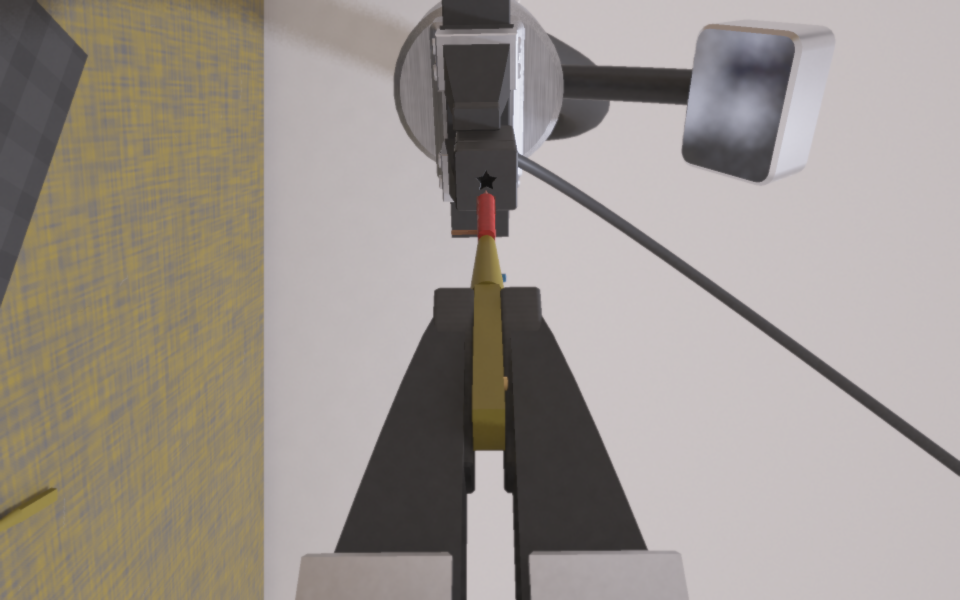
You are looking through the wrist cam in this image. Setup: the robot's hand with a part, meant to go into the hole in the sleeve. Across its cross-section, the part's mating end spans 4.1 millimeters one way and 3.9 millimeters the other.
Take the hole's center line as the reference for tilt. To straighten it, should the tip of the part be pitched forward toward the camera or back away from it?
The tip should be pitched back away from the camera.

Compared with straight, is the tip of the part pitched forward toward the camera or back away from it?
The tip is pitched forward toward the camera.

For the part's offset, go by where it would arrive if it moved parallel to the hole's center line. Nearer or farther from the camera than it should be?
nearer
